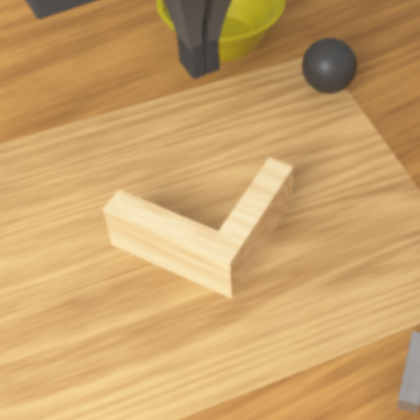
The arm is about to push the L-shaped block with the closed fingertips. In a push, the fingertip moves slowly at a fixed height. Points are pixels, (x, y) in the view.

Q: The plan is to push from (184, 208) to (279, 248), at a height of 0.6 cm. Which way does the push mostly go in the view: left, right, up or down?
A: right

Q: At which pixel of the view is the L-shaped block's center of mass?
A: (210, 231)

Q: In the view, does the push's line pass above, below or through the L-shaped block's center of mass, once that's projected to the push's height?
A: Above it

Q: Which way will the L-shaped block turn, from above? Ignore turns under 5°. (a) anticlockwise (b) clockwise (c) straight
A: b
